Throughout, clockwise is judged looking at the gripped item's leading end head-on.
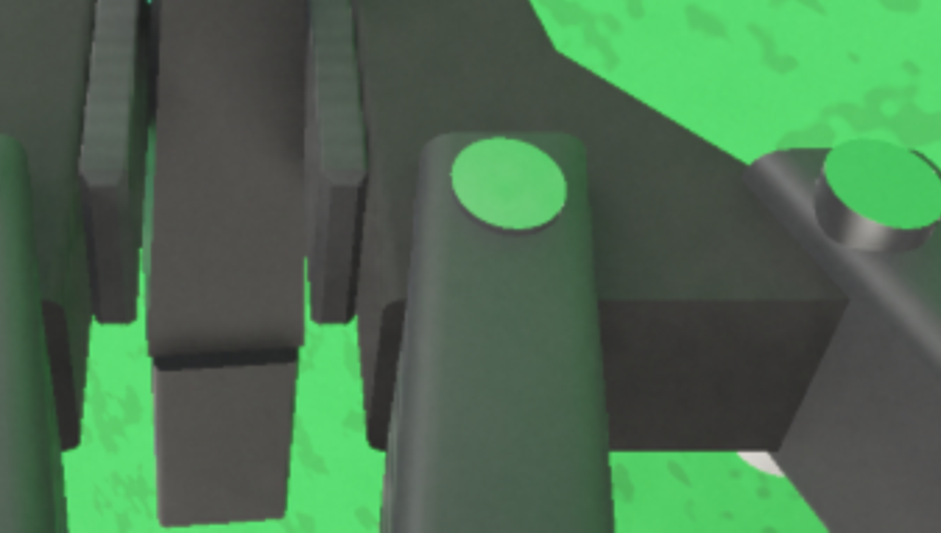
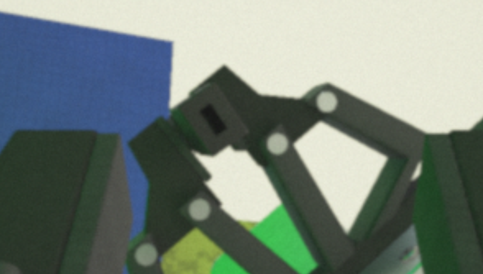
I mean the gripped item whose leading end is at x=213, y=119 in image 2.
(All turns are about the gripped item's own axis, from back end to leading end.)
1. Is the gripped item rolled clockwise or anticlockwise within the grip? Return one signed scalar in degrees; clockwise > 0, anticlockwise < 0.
4.8

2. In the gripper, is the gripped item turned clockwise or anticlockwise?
clockwise
